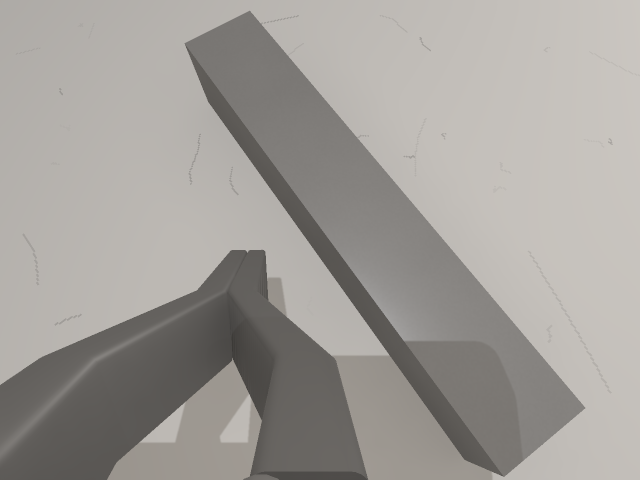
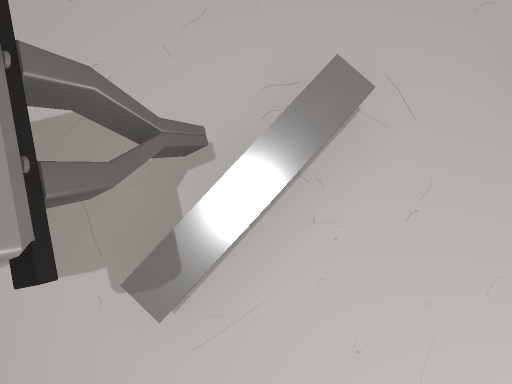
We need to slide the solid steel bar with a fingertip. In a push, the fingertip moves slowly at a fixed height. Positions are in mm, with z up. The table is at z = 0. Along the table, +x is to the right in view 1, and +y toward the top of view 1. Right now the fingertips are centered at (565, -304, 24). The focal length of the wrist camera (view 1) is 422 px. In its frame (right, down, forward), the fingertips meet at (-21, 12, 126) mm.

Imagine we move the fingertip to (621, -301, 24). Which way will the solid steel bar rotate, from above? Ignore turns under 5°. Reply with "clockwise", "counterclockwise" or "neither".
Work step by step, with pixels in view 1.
The push goes from (249, 281) to (437, 270).
In view 1, it goes mostly right.
The center of mass is at (347, 214). Projected to the push's height, it's at (348, 204).
The push's line passes below the center of mass.
Pushing right, below the center of mass, turns it counterclockwise.
Answer: counterclockwise

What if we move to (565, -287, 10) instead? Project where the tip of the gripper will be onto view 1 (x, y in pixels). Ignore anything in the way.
(259, 242)

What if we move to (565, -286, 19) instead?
(255, 231)

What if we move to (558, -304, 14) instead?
(235, 289)

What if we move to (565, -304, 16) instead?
(253, 286)

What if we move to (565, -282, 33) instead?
(248, 198)
